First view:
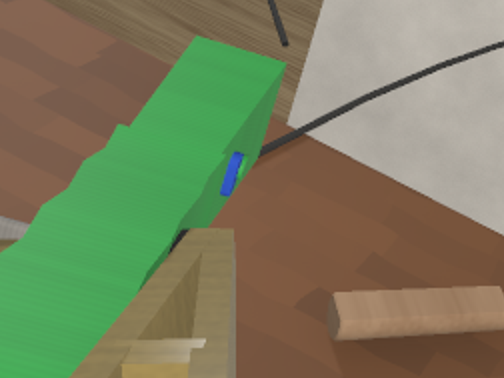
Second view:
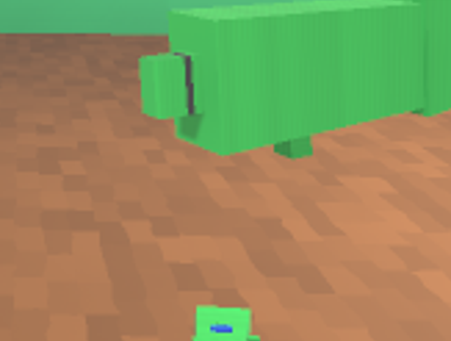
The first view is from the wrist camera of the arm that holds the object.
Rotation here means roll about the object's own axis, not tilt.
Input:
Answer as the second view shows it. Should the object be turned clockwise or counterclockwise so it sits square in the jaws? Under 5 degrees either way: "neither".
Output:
clockwise
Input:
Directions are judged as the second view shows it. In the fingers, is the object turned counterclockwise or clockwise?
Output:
counterclockwise
